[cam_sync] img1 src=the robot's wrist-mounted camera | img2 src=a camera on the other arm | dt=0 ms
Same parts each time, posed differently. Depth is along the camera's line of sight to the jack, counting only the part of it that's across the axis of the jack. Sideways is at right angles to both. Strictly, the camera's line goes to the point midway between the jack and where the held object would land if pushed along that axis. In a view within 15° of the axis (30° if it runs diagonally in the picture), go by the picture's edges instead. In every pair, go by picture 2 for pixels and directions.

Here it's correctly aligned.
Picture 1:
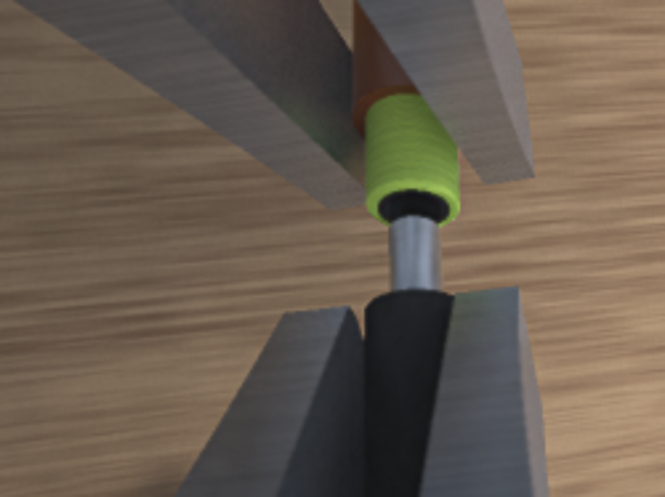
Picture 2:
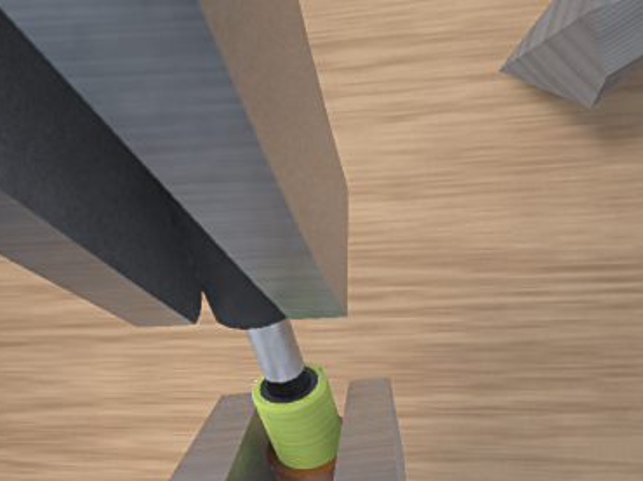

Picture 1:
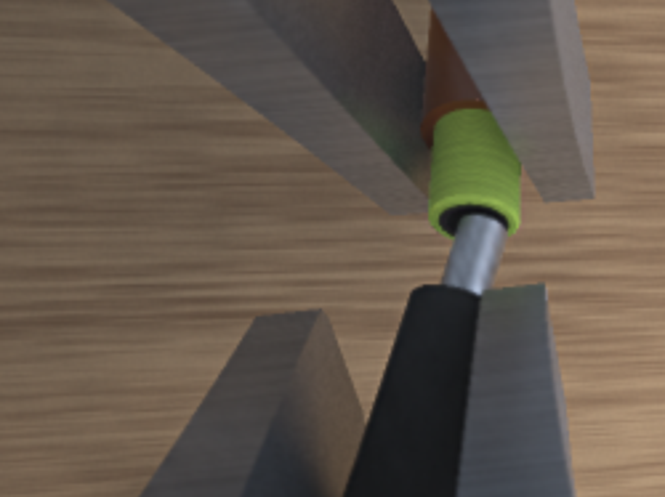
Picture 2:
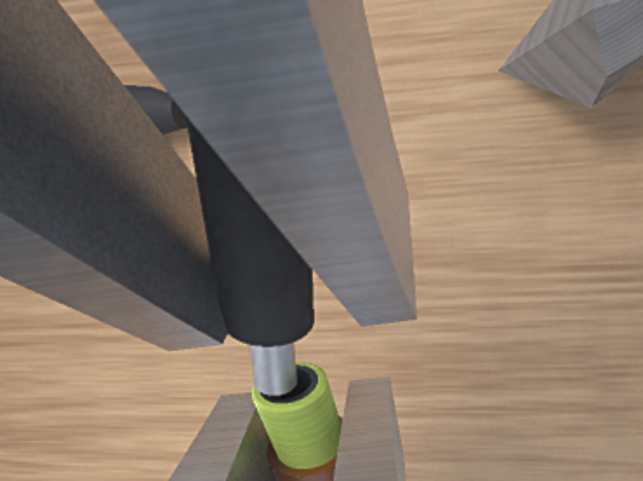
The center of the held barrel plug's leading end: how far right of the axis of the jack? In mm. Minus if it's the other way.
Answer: -1.7

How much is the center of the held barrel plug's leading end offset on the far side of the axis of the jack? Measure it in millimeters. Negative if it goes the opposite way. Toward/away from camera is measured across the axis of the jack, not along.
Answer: -0.1

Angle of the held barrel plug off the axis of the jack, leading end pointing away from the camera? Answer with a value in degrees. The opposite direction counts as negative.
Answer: +6
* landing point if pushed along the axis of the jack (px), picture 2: (277, 388)

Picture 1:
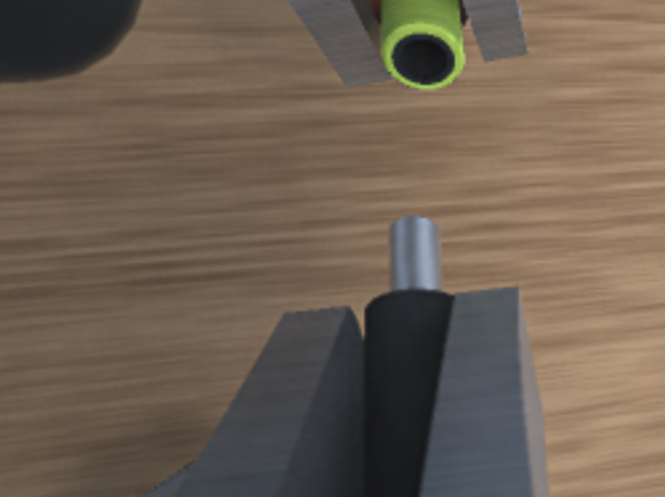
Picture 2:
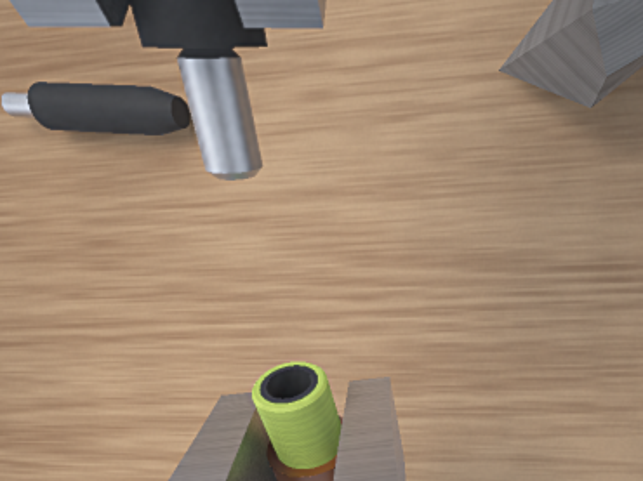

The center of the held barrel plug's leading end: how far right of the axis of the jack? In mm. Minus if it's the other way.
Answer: +2.2

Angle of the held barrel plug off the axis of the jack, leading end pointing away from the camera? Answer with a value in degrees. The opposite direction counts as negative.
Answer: -8
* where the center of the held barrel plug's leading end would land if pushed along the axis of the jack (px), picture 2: (305, 379)

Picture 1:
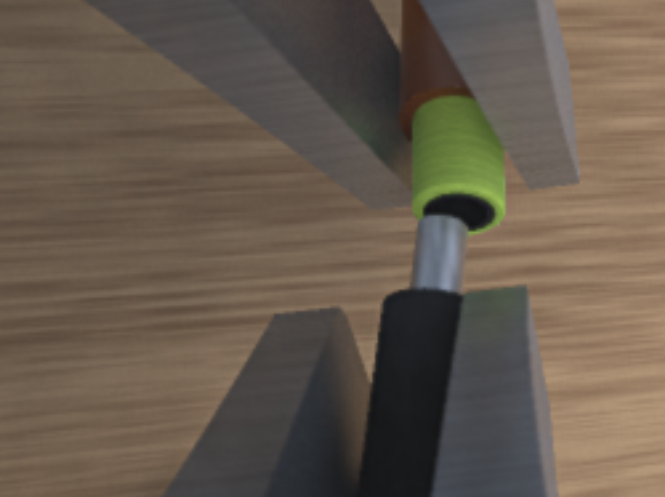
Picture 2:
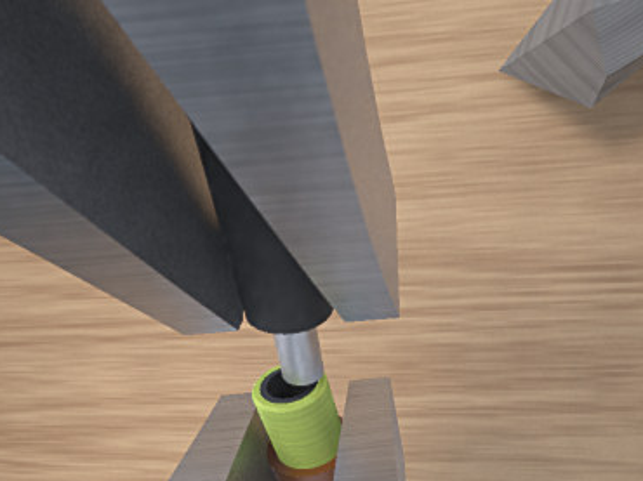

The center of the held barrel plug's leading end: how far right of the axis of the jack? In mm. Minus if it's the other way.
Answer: +2.2

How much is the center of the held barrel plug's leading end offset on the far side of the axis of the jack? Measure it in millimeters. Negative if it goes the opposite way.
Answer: +0.2
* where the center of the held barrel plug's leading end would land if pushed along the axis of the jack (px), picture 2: (305, 378)

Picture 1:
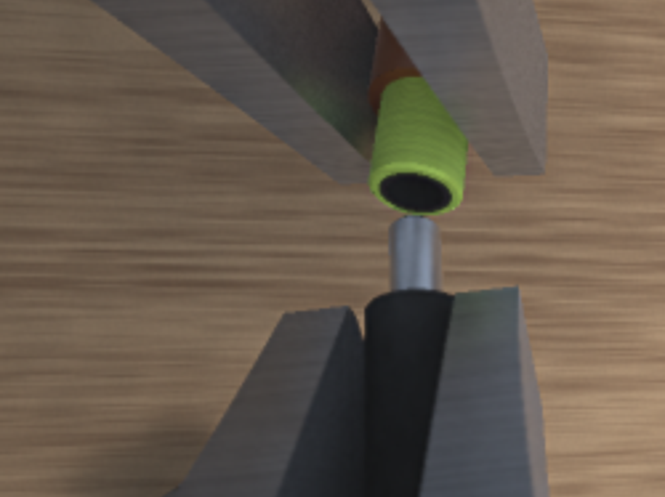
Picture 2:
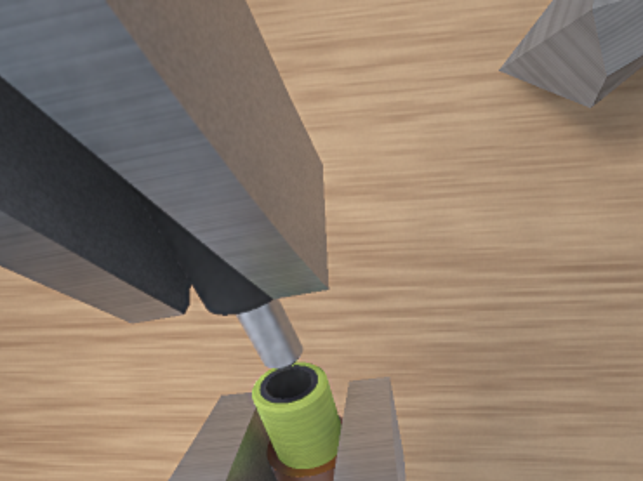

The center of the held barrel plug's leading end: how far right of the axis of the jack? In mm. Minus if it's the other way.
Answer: +0.7

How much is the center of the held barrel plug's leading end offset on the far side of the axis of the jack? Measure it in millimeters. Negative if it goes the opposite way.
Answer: +1.2
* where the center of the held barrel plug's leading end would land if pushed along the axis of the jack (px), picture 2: (292, 377)

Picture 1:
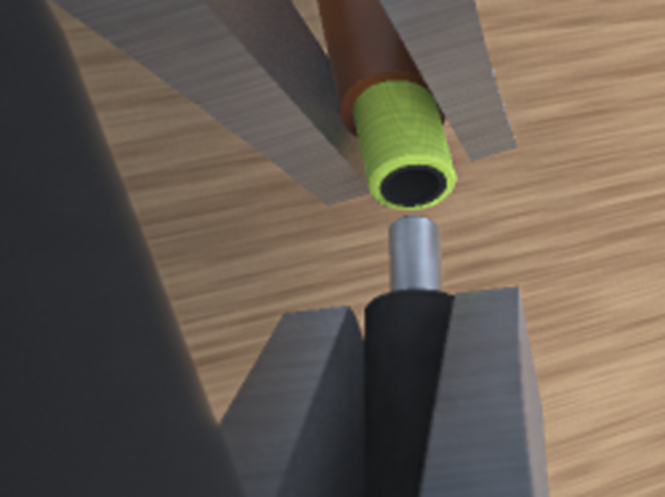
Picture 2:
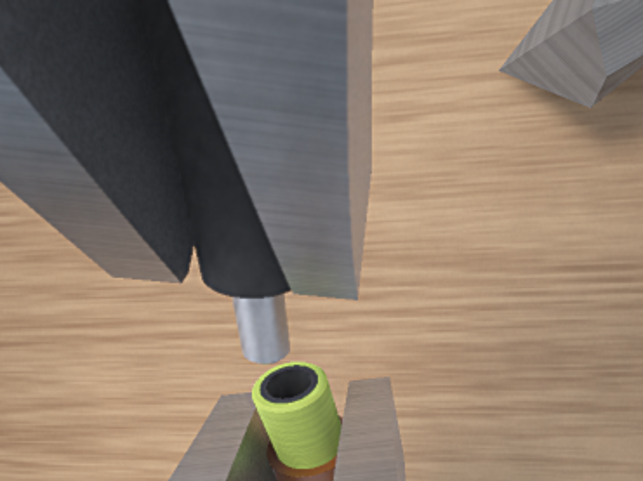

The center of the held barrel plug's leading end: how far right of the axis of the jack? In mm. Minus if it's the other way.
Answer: -1.2

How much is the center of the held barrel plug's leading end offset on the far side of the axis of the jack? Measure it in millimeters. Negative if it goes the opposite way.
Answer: -3.8
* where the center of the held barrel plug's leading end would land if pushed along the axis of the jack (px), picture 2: (286, 403)
